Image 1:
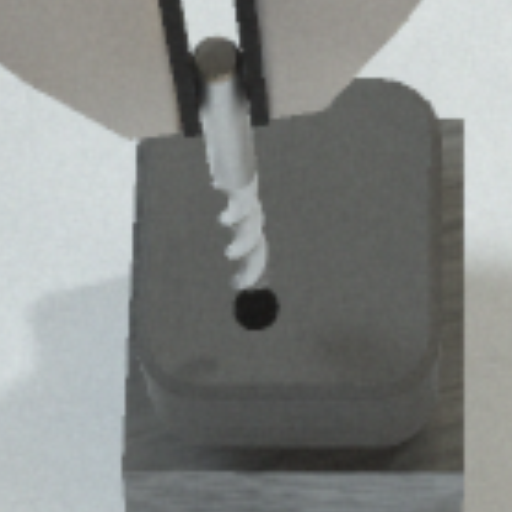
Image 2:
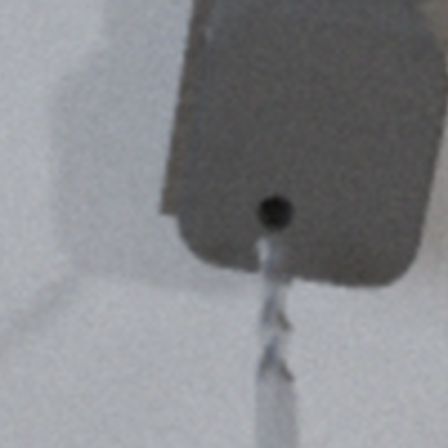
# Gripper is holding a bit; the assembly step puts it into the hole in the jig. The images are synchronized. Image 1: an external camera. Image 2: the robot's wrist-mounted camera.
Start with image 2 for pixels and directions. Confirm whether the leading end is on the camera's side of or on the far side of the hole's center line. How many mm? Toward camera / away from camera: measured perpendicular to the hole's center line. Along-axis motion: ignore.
0.0 mm
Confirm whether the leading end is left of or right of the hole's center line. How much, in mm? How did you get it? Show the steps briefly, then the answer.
Leading end at (275, 244), hole at (275, 213)
Gap along the axis ≈ 8.9 mm
Pushed straight in, it lands at (274, 213)
Its miss has a component of 0.9 px left
Scale that way ≈ 8.32 px/mm
Offset = 0.9 / 8.32 = 0.1 mm
Answer: left, 0.1 mm
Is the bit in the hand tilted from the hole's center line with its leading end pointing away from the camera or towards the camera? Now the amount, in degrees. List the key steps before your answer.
Leading end at (275, 244)
30 mm back along its center line: (276, 383)
If it were straight, that would be at (276, 383)
The difference has a component of 0.0 px away from the camera
At about 9.85 px/mm, that's 0.0 / 9.85 = 0.0 mm
Its back end leans asin(0.0 / 30) = 0° that way
Answer: 0°
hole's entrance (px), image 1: (256, 308)
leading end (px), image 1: (250, 281)
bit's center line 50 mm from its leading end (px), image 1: (222, 95)
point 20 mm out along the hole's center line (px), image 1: (246, 245)
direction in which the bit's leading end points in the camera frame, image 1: [-0.02, 0.43, 0.90]
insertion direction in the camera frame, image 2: [0.00, -0.22, 0.98]
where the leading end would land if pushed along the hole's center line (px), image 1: (255, 308)
